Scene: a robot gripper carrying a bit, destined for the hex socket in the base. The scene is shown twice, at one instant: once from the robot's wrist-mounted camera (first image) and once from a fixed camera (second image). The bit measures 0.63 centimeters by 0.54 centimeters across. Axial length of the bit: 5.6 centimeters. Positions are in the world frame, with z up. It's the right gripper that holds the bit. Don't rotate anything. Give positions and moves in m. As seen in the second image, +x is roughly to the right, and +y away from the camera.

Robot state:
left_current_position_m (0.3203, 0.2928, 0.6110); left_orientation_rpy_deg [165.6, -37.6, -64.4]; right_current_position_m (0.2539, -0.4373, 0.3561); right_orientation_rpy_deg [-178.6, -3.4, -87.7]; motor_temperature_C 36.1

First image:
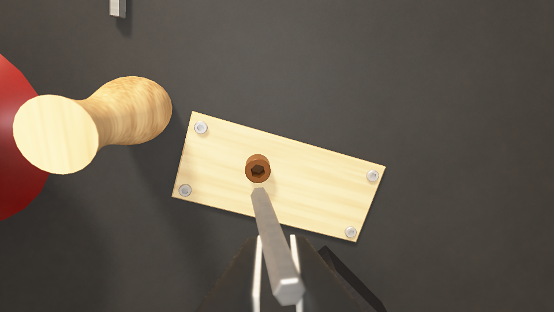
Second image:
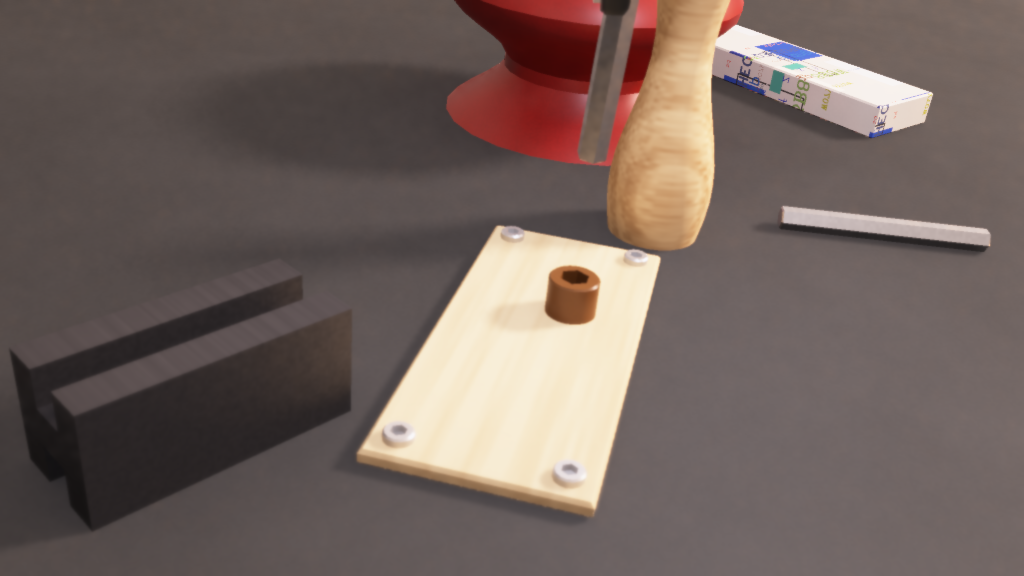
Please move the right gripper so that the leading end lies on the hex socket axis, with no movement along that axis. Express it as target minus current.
(0.0000, 0.0000, 0.0000)

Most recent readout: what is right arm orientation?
[-178.6, -3.4, -87.7]
